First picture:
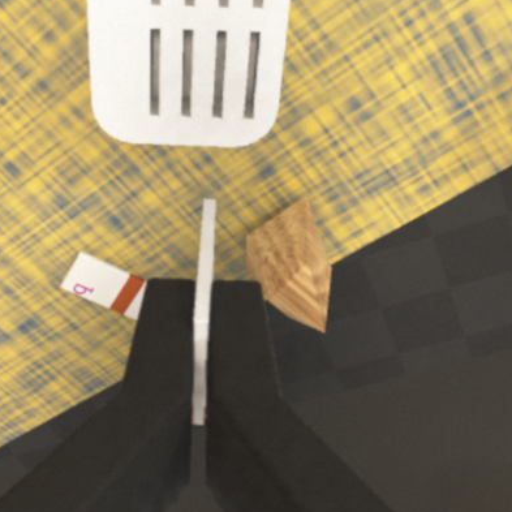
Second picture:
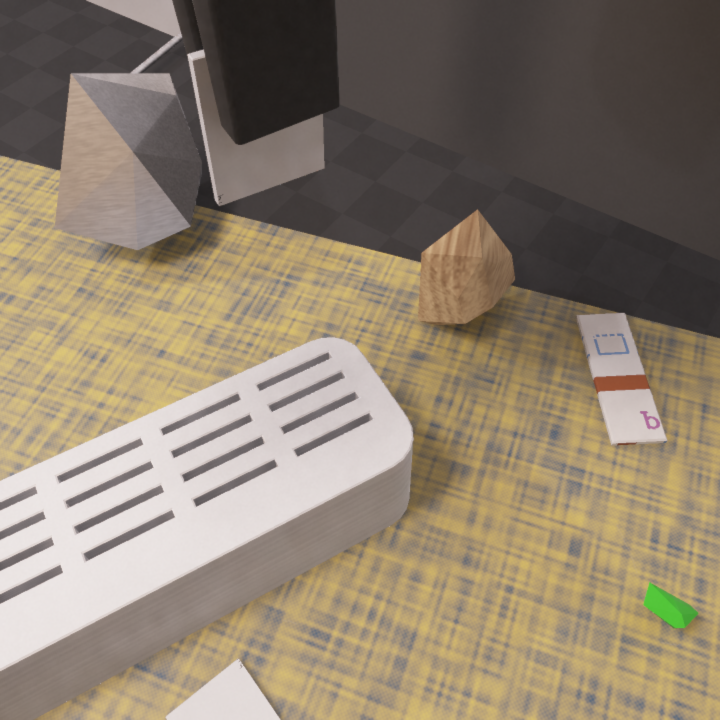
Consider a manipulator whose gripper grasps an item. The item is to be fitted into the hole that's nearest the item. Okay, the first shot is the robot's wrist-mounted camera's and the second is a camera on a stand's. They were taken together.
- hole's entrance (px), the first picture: (219, 76)
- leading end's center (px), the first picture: (208, 251)
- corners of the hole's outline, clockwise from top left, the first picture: (216, 31), (226, 31), (221, 118), (211, 118)
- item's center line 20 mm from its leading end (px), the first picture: (203, 324)
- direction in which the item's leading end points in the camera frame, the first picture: [0.10, -0.65, 0.75]
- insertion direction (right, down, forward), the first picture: [0.08, -0.63, 0.78]
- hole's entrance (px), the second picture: (307, 390)
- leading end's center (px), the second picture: (271, 184)
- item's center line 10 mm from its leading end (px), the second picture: (266, 144)
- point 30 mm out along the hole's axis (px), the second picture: (297, 327)
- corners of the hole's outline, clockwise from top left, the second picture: (268, 404), (341, 370), (345, 376), (271, 411)
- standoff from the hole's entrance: 79.6 mm
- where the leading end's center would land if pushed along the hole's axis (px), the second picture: (304, 395)
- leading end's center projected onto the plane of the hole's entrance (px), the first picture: (215, 71)

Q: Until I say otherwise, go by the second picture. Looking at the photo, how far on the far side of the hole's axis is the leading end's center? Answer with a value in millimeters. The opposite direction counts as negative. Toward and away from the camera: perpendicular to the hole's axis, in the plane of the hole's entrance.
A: -1.5

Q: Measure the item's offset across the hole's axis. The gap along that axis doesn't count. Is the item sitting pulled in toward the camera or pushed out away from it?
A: Pulled in toward the camera, 1.5 mm.

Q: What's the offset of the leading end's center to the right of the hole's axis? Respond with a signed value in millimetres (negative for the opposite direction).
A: -1.0

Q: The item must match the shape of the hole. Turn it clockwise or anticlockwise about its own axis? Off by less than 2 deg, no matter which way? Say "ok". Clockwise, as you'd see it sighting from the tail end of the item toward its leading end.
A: ok
